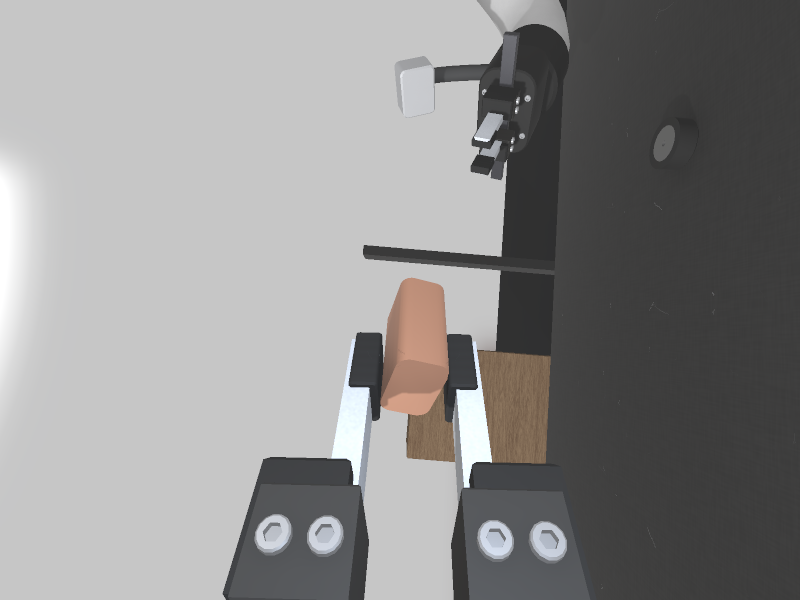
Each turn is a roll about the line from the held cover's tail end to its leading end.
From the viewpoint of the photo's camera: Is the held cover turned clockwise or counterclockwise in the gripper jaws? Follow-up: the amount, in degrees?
clockwise, 16°
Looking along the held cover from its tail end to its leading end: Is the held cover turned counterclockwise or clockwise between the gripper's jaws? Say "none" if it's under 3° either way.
clockwise
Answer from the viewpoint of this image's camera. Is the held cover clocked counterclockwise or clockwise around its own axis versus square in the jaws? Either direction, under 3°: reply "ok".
clockwise
